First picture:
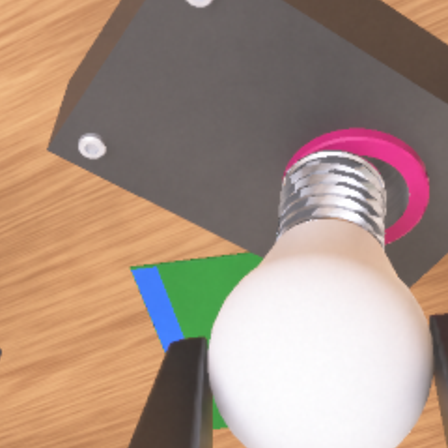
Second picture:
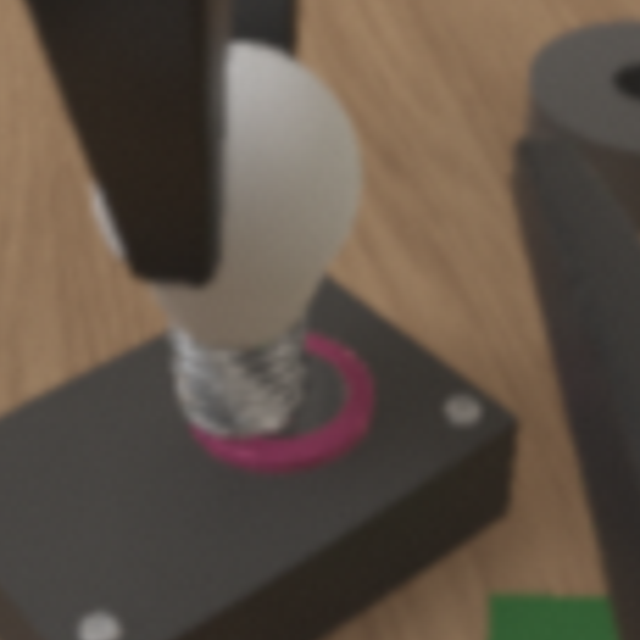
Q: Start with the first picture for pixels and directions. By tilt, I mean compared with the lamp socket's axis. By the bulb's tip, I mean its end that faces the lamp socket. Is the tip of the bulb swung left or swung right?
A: It's swung right.
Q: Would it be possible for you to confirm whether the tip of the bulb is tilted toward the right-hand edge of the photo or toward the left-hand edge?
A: It is tilted toward the right-hand edge.
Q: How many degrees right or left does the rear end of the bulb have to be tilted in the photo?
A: 3° right.
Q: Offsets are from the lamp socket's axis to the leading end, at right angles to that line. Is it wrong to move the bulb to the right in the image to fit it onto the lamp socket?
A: No
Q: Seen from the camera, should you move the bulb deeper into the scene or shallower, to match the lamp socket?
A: Deeper
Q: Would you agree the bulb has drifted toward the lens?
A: Yes
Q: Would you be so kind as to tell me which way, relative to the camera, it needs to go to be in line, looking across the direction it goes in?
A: Away from the camera
